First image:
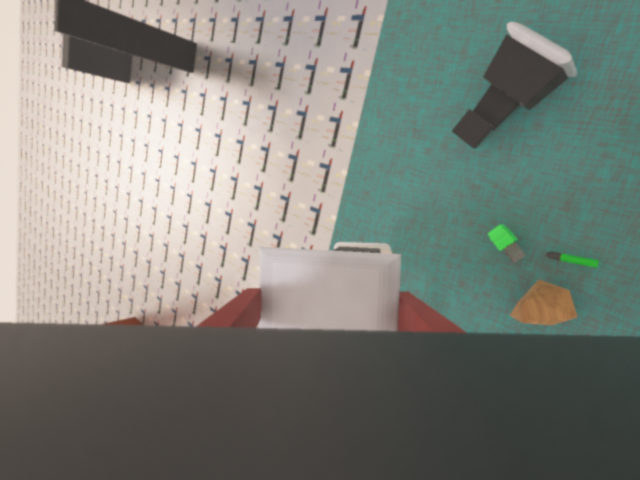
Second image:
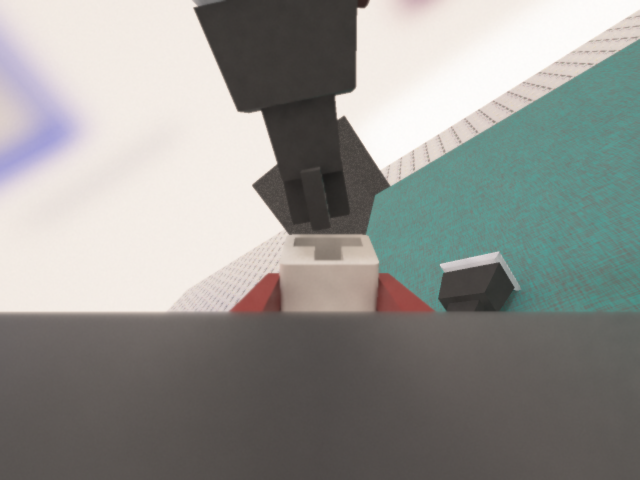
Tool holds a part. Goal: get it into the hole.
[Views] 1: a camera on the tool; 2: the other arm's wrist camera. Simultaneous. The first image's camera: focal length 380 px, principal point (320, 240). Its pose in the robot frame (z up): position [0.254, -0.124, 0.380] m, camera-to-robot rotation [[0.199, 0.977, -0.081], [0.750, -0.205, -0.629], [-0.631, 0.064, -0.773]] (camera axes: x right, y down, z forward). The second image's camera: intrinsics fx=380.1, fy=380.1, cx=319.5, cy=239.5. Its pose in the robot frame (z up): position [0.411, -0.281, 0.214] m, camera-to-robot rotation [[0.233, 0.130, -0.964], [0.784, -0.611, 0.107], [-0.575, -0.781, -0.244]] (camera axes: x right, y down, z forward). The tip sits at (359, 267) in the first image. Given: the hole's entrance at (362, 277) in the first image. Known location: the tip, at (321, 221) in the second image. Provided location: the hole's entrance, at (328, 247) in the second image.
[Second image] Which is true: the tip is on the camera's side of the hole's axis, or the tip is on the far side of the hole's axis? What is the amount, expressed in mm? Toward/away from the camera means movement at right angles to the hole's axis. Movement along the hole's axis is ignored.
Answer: 8.1 mm to the far side
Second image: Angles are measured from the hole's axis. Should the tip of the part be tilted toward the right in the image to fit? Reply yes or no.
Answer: no
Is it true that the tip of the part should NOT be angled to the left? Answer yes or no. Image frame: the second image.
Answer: no
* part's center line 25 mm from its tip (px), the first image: (352, 274)
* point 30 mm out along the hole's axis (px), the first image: (365, 287)
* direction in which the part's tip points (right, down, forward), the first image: [0.25, -0.09, 0.96]
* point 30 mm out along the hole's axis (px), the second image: (328, 174)
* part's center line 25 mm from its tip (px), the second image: (310, 162)
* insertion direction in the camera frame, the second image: [0.00, 0.95, 0.31]
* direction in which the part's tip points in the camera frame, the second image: [0.19, 0.94, 0.29]
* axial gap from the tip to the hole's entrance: 8.8 mm
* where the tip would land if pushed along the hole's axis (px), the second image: (321, 241)
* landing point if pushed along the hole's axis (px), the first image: (359, 264)
